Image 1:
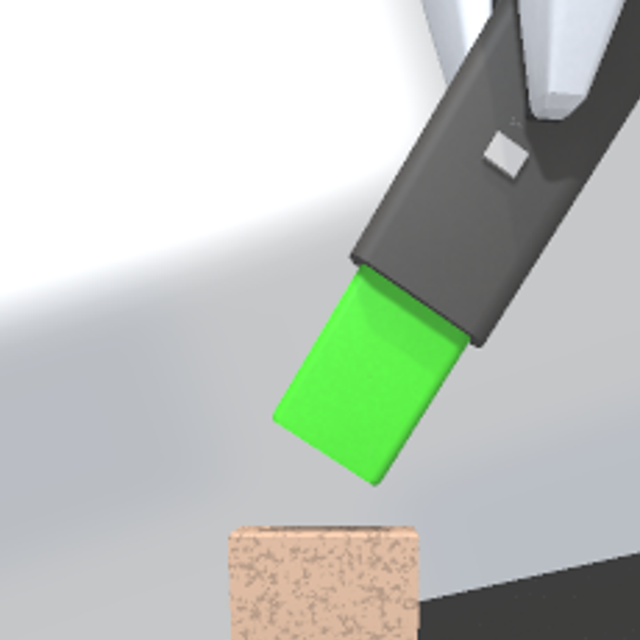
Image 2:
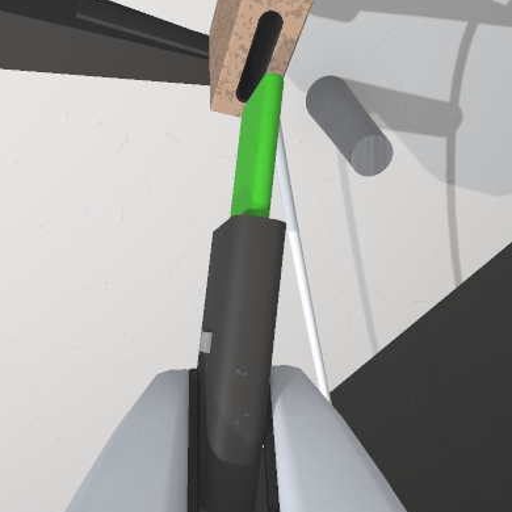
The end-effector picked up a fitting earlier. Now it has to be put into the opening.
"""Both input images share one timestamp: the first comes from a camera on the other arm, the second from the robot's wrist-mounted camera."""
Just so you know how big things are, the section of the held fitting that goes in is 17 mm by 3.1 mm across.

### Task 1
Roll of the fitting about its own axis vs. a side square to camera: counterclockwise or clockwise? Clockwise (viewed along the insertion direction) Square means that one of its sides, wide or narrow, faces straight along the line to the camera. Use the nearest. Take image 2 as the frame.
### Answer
Clockwise
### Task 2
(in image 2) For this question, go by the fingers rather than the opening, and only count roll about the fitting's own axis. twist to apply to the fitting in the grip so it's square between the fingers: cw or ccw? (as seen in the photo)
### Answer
ccw
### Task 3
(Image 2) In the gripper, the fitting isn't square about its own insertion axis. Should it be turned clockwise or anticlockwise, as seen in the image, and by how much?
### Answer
anticlockwise, 13°
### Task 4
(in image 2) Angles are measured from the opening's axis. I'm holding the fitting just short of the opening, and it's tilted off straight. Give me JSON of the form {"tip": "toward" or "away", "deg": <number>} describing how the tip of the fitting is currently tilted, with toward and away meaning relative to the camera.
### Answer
{"tip": "toward", "deg": 30}
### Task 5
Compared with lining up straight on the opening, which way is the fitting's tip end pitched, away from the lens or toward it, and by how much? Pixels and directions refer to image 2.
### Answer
Toward the lens, 30°
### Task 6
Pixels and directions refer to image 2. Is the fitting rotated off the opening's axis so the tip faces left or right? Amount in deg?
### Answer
Right, 12°
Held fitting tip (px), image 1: (324, 453)
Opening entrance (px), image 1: (325, 529)
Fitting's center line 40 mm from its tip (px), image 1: (493, 177)
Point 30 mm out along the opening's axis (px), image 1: (322, 294)
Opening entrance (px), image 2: (258, 60)
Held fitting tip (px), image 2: (261, 94)
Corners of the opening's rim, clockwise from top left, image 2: (264, 11), (283, 17), (253, 102), (236, 98)
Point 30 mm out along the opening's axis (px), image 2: (270, 177)
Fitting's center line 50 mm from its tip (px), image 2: (227, 398)
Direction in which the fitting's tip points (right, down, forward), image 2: [0.11, -0.99, 0.08]
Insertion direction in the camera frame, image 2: [-0.07, -0.81, 0.58]
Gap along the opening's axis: 10.1 mm
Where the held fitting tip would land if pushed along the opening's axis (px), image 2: (258, 60)
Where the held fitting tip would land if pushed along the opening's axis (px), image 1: (325, 529)
